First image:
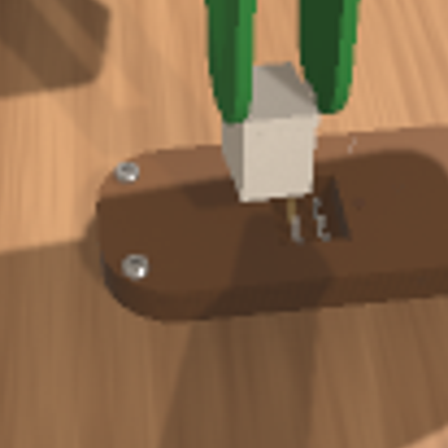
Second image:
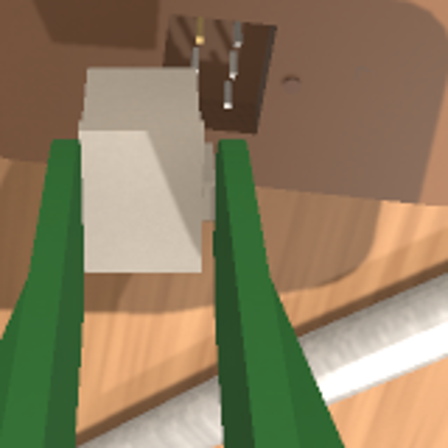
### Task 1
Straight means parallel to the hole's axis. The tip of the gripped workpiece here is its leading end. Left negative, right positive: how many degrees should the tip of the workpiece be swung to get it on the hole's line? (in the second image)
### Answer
3°
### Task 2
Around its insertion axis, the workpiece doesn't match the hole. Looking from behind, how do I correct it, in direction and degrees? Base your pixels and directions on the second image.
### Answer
Clockwise by 6°
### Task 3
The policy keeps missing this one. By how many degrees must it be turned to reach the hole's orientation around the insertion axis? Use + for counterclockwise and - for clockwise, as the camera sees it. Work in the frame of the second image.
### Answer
-6°
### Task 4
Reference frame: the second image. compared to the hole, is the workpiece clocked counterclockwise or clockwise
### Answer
counterclockwise
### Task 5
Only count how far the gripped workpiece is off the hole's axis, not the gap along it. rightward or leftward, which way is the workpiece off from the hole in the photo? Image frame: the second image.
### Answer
leftward
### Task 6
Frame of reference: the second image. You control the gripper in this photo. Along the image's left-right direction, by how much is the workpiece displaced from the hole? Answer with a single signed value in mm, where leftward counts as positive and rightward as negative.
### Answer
+7.3 mm
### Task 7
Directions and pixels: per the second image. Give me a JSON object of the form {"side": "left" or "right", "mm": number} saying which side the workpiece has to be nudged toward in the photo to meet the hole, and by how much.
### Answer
{"side": "right", "mm": 7.3}
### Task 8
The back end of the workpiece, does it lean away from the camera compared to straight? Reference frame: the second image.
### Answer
No
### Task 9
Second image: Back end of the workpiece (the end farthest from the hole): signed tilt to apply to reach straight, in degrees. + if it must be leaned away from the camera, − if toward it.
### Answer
8°
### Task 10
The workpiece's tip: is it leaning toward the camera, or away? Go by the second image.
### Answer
away
